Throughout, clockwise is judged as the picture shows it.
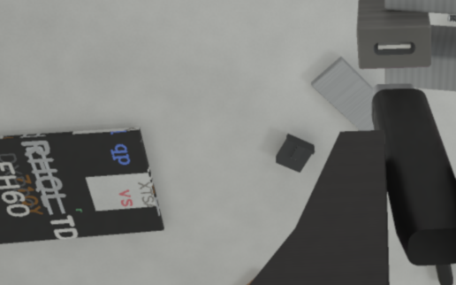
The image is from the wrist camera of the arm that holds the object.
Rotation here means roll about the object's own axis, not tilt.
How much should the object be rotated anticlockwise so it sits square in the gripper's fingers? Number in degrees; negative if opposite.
5
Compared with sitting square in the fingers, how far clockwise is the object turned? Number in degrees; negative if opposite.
5
